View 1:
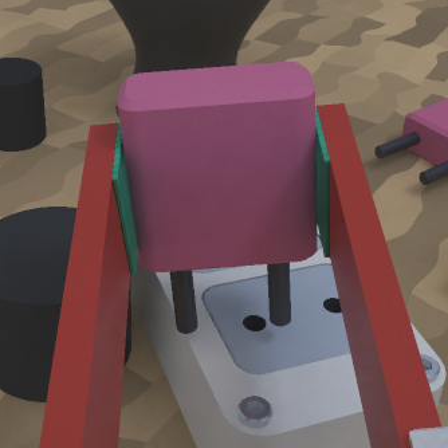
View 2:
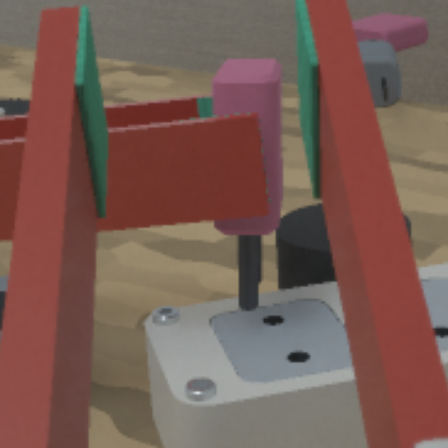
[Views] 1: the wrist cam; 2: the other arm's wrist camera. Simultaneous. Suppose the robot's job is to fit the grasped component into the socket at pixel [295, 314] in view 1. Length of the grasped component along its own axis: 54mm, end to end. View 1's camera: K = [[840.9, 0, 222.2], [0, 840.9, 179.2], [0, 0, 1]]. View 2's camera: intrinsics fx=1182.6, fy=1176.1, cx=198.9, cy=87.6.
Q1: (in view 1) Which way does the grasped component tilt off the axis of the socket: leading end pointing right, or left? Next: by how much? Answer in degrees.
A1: 6.9° right
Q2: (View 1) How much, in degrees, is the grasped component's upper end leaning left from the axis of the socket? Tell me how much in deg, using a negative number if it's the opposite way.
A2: 6.9
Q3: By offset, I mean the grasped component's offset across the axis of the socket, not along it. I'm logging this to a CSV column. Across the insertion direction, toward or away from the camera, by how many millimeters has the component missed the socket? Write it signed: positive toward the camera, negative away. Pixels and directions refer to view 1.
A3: 10
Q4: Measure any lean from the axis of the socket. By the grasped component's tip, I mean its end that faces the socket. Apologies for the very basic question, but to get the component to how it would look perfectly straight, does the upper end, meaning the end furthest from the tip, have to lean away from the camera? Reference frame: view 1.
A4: No
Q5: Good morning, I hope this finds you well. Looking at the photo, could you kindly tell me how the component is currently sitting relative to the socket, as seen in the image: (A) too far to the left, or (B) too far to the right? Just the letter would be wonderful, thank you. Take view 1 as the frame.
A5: A
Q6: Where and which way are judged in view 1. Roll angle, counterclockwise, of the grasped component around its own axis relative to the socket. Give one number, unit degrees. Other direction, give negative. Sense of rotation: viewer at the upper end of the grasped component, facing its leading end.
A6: -18.3
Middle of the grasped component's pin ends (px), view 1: x=234, y=324
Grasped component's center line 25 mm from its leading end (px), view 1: x=226, y=221
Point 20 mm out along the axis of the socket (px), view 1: x=304, y=239
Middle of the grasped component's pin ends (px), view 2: x=250, y=294
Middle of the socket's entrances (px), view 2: x=285, y=338
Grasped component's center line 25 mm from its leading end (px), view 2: x=249, y=190
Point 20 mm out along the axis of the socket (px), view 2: x=280, y=254
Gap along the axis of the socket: 4 mm
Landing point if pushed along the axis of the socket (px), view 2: x=252, y=311
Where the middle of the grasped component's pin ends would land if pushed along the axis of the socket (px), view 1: x=232, y=340
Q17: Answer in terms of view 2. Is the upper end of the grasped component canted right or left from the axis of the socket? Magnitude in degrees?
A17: 3.0° right
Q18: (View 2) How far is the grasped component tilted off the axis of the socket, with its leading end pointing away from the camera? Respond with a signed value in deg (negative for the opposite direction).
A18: -6.4
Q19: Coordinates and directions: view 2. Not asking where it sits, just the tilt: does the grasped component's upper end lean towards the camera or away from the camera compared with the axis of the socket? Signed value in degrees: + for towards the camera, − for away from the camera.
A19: -6.4
